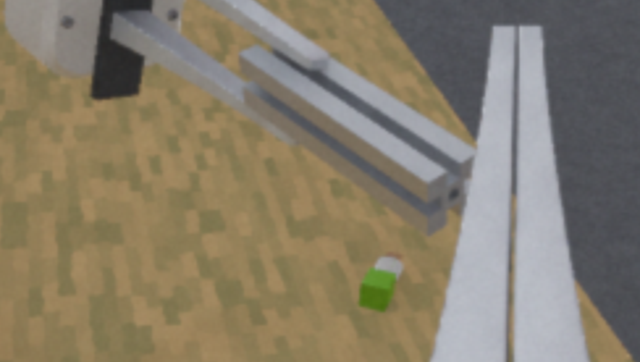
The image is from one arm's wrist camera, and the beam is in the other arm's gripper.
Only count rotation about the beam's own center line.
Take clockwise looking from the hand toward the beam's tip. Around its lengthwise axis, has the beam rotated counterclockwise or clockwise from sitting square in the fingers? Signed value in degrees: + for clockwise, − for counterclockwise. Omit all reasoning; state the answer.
18
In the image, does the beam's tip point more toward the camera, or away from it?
toward
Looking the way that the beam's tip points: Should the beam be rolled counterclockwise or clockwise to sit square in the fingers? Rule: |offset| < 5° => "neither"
counterclockwise
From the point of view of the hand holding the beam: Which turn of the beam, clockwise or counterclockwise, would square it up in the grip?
counterclockwise
